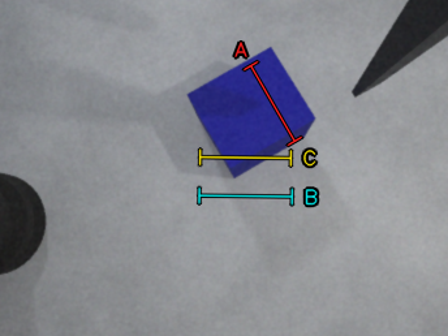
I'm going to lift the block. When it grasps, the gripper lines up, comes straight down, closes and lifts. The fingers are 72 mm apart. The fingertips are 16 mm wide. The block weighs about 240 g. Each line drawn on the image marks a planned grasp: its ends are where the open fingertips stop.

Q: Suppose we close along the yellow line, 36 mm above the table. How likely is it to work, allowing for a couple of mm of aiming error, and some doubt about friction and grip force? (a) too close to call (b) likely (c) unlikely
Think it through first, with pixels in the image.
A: Open fingertips: [200, 157] and [290, 158]
Way in: clear.
The fingers overlap it by 21 mm from their tips.
They meet a corner or a slope.
That's too steep for friction to hold.
Answer: c
